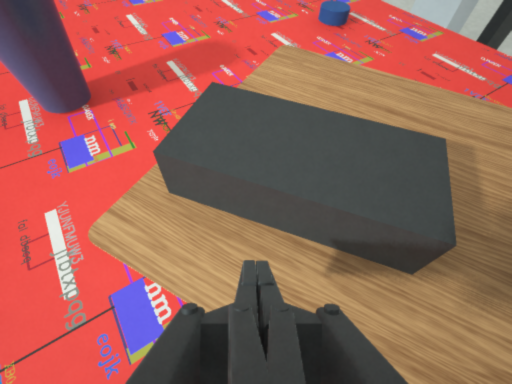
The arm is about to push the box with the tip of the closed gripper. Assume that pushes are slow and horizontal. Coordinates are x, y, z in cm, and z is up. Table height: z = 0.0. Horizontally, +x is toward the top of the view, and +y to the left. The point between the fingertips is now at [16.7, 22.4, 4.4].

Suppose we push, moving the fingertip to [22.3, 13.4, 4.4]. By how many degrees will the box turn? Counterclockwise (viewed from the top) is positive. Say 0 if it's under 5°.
16

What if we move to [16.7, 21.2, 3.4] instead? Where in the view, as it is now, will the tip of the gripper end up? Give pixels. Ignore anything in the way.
[275, 288]

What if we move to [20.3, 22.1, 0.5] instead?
[257, 249]

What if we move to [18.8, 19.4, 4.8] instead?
[310, 243]

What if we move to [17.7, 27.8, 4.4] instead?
[151, 264]
